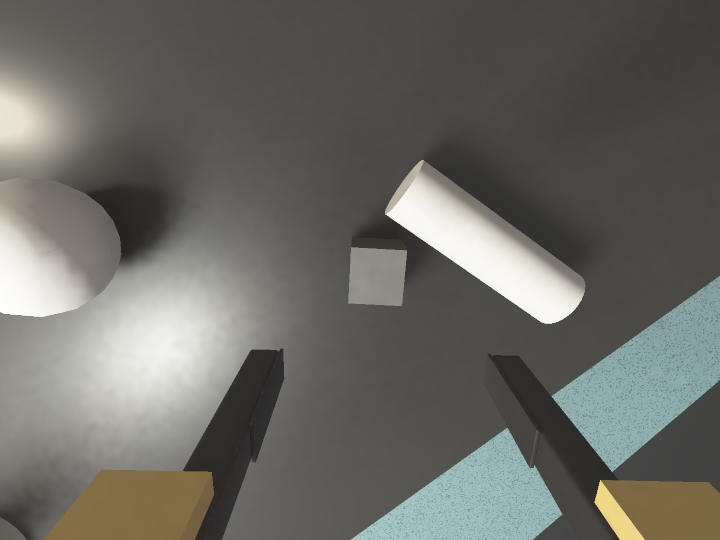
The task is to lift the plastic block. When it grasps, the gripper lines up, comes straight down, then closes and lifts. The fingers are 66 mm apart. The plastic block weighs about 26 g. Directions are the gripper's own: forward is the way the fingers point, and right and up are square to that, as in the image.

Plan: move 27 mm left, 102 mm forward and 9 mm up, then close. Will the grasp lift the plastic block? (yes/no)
no
